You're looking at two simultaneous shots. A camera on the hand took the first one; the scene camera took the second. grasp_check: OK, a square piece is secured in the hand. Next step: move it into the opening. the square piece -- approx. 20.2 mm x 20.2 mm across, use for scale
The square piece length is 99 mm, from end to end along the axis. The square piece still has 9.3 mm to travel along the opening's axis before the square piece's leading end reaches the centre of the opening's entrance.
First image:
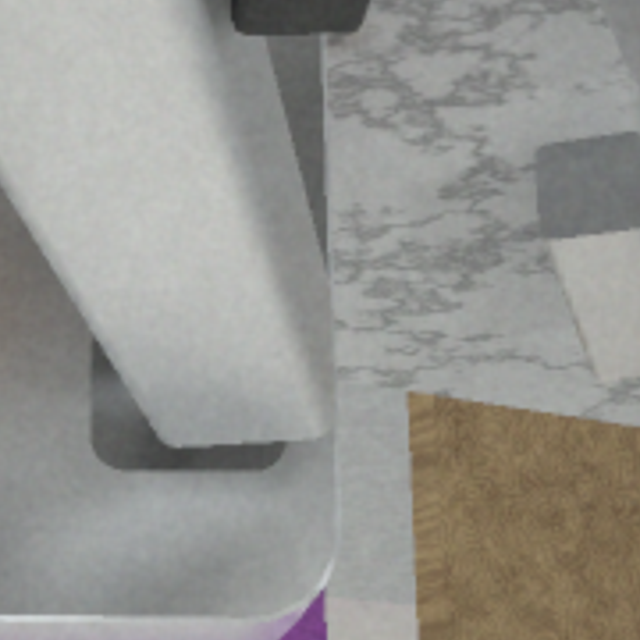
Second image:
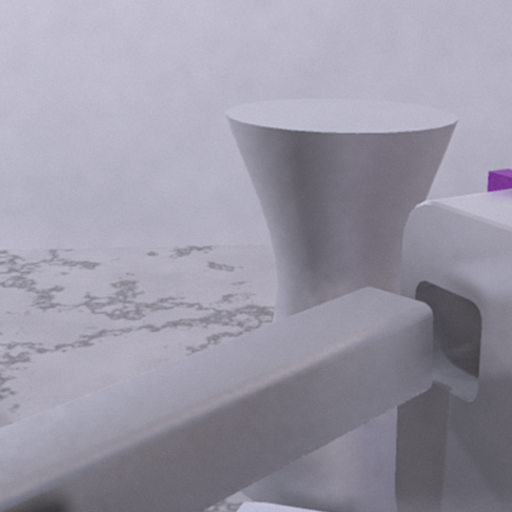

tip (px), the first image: (242, 358)
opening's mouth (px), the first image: (187, 377)
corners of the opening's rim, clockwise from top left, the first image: (91, 286), (282, 286), (287, 472), (90, 470)
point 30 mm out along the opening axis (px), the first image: (208, 291)
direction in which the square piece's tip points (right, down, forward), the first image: [0.30, 0.28, 0.91]
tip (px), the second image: (396, 338)
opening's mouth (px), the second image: (445, 340)
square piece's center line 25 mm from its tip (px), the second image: (314, 375)
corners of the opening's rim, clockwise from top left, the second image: (416, 276), (483, 305), (476, 407), (412, 370)
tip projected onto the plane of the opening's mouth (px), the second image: (430, 329)
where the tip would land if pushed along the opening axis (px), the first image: (234, 382)
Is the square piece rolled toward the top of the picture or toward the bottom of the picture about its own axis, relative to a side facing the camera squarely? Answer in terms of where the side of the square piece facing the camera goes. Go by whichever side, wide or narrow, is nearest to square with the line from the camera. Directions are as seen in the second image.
down
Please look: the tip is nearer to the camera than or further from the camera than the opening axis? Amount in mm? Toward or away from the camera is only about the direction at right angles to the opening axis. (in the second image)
4.7 mm further
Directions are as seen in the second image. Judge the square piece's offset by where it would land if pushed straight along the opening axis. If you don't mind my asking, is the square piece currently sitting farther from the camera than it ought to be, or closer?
farther
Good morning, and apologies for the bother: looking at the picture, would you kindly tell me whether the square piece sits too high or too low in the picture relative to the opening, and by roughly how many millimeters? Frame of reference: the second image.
Too high, by 3.1 mm
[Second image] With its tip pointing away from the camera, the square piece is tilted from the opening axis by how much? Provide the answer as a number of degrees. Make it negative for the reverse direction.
11
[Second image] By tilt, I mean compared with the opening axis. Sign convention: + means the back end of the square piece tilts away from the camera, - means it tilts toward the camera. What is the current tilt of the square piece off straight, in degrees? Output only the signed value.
-11
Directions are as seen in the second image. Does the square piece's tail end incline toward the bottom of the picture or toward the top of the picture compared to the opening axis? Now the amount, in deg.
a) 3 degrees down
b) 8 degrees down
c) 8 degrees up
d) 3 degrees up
b
